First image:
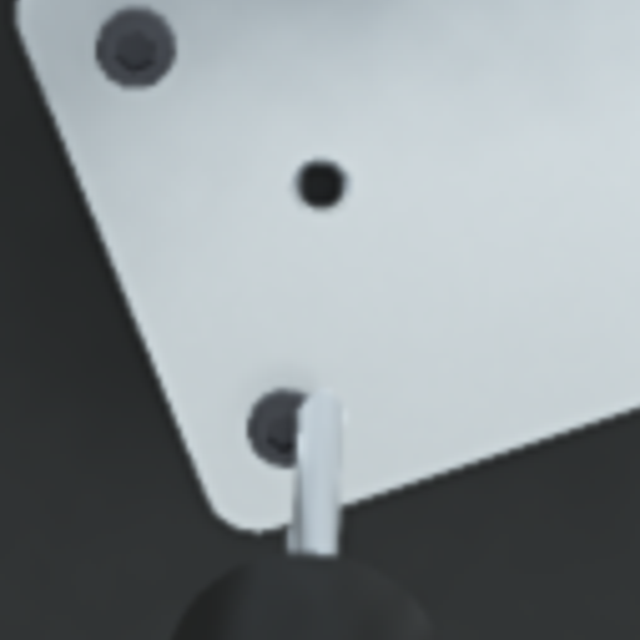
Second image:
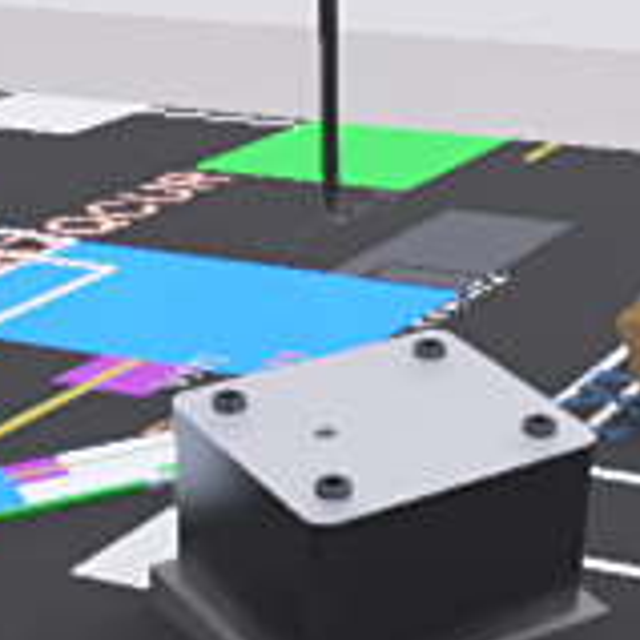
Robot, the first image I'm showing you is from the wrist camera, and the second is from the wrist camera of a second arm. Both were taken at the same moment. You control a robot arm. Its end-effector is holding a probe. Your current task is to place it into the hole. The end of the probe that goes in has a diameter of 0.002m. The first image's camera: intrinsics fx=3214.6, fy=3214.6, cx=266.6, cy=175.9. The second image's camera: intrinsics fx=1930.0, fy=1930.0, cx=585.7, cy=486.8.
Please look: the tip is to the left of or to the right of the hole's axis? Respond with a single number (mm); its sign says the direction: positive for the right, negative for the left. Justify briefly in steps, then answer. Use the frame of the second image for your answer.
Tip at [330, 213], hole at [325, 431]
Gap along the axis ≈ 27.2 mm
Pushed straight in, it lands at [327, 435]
Its miss has a component of 1.7 px to the right
Scale that way ≈ 8.82 px/mm
Offset = 1.7 / 8.82 = 0.2 mm
=> 0.2
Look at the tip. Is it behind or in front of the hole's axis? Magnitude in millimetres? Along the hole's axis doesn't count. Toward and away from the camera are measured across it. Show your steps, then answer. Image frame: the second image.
The second image: tip at [330, 213], hole at [325, 431]
The first image: tip at [323, 390], hole at [321, 188]
Let g be the gap along the axis, d the offset away from the second image's camera, and s the offset to the right in the second image
s ≈ 0.2 mm
In the second image it looks 23.3 mm out along the axis: 0.87 g + 0.48 d = 23.3
In the first image it looks 9.2 mm out along the axis: 0.3 g - 0.93 d + 0.21 s = 9.2
Solving: g = 27.3 mm, d = -1.0 mm
=> 1.0 mm in front
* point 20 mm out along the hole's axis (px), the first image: [323, 316]
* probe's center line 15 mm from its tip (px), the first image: [315, 524]
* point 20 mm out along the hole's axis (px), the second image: [328, 271]
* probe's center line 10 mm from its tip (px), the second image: [329, 124]
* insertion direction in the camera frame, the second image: [-0.08, 0.86, 0.50]
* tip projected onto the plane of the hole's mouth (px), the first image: [321, 205]
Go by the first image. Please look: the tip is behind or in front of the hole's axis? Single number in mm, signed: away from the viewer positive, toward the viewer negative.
1.0
